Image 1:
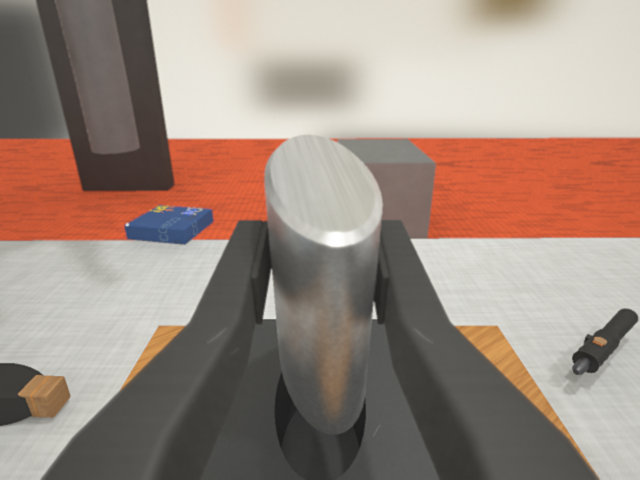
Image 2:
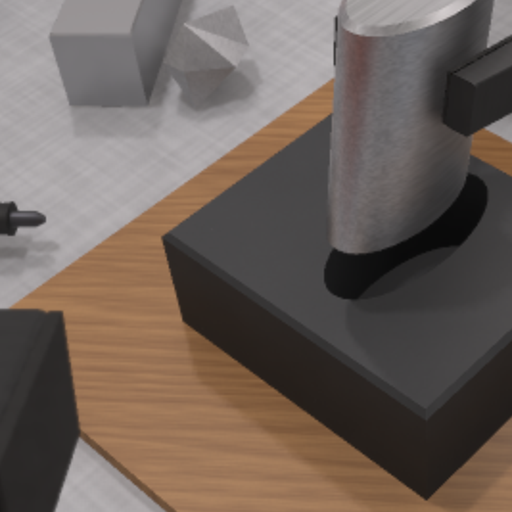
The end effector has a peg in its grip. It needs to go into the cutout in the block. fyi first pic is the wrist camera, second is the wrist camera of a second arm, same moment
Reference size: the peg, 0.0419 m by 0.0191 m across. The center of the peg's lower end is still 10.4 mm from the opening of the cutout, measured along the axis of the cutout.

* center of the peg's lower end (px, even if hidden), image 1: (320, 353)
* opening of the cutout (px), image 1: (320, 395)
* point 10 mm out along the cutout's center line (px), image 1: (320, 362)
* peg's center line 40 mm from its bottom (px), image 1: (319, 202)
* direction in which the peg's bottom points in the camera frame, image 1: [0.00, 0.83, 0.55]
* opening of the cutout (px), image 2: (407, 232)
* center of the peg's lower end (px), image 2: (398, 202)
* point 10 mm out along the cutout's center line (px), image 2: (407, 196)
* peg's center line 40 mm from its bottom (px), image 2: (419, 11)
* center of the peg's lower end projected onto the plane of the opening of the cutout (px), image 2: (399, 239)
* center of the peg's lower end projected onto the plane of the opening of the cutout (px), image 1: (320, 387)

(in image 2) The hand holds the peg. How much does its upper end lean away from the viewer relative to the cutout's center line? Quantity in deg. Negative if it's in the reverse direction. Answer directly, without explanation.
7.0

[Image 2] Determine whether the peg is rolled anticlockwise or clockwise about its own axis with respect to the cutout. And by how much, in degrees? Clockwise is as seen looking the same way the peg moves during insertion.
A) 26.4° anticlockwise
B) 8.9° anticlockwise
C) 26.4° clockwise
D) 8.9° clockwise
B

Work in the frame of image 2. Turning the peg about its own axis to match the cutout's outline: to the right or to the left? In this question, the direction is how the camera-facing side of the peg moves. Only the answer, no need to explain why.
left

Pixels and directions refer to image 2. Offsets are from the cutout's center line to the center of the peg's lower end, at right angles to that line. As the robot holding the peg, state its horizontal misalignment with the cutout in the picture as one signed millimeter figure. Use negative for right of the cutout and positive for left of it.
+1.7 mm

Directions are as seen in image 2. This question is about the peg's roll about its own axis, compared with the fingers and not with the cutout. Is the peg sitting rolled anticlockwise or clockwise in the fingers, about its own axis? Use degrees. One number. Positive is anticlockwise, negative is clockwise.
8.9

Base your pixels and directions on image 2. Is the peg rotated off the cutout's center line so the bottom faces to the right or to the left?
left

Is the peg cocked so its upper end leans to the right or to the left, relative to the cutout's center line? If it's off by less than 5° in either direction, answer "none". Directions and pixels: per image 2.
right

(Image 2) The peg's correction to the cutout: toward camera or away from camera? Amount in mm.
Away from camera, 1.9 mm.

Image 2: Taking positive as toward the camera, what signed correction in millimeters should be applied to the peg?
-1.9 mm
